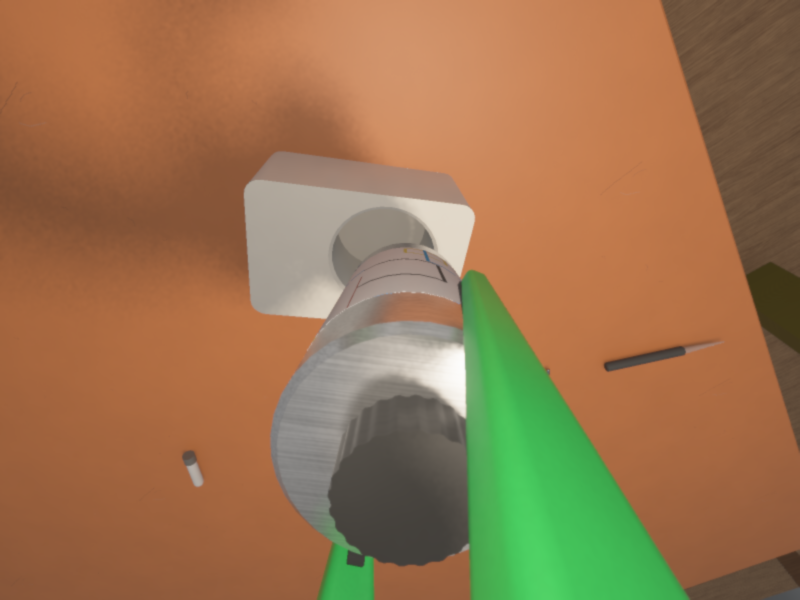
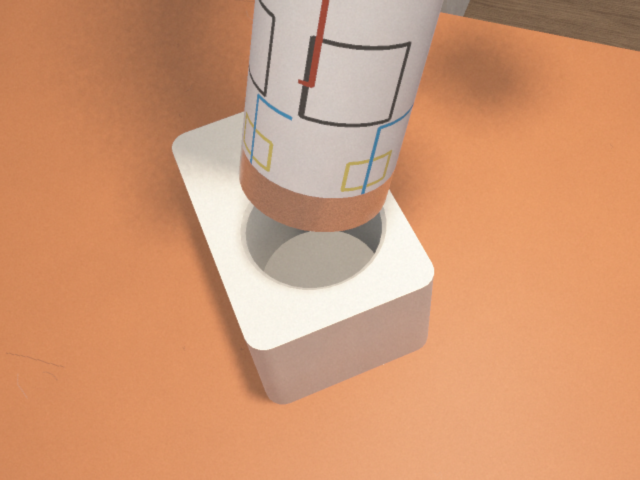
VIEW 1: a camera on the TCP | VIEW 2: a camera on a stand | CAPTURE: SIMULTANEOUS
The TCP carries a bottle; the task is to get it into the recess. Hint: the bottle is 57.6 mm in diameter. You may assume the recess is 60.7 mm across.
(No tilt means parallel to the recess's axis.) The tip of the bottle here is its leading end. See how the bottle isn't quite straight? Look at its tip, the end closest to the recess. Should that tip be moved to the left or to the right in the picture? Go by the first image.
Left
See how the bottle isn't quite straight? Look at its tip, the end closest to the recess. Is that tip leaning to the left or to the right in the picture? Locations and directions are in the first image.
Right
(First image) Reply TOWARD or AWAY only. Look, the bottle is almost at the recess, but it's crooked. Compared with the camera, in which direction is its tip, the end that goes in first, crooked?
AWAY
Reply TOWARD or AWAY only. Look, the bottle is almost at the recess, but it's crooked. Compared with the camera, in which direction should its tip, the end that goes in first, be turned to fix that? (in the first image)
TOWARD
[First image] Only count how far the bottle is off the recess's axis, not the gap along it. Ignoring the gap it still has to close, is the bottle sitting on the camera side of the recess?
No
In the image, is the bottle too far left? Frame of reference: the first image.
No
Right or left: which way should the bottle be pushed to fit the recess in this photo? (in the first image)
It should be pushed to the left.
